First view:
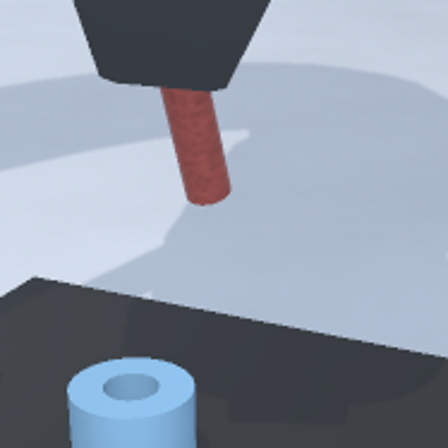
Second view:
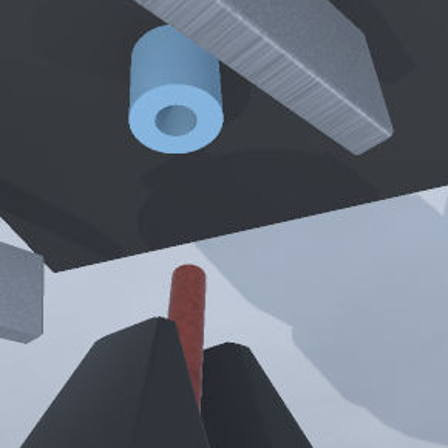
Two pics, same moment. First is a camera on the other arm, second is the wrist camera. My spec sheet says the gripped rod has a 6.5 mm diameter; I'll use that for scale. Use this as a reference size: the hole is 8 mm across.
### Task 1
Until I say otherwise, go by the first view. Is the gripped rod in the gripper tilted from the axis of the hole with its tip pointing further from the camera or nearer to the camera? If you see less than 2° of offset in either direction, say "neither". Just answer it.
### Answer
Further
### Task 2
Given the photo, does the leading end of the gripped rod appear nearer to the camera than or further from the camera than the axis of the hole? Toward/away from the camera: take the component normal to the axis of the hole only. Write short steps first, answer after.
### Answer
The first view: tip at (208, 191), hole at (131, 386)
The second view: tip at (189, 277), hole at (176, 121)
Let g be the gap along the axis, d the offset away from the first view's camera, and s the offset to the right in the first view
s ≈ 11.6 mm
In the first view it looks 26.7 mm out along the axis: 0.88 g + 0.47 d - 0.02 s = 26.7
In the second view it looks 1.8 mm across the axis (right is positive): 0.75 d - 0.66 s = 1.8
Solving: g = 23.9 mm, d = 12.6 mm
So: Further
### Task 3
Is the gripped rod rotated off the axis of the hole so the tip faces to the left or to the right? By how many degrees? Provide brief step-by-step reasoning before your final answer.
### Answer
Tip at (208, 191)
10 mm back along its center line: (194, 131)
If it were straight, that would be at (207, 121)
The difference has a component of 13.7 px to the left
At about 7.37 px/mm, that's 13.7 / 7.37 = 1.9 mm
Its tail end leans asin(1.9 / 10) = 11° that way, so its tip points to the right
So: 11° right
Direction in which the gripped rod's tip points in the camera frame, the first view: [0.20, 0.75, 0.63]
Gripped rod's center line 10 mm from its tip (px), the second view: (186, 313)
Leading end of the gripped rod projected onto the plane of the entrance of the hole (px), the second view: (186, 181)
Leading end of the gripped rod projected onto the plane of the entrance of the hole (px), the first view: (210, 343)
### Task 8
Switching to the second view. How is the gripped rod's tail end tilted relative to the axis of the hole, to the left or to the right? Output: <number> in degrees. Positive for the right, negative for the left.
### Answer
-4
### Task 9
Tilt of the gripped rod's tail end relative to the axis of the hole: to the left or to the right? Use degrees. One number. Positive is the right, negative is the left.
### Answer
-4
